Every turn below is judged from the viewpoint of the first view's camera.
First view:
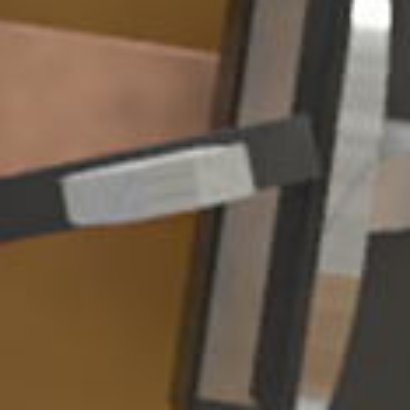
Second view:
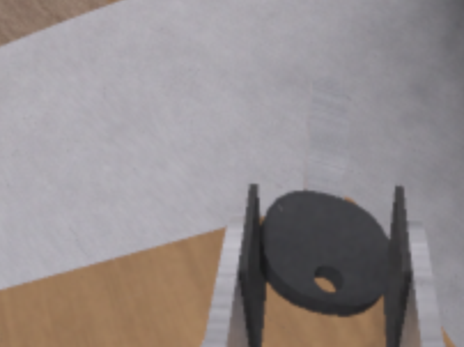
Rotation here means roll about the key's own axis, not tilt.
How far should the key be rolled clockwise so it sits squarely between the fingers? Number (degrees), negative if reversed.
20
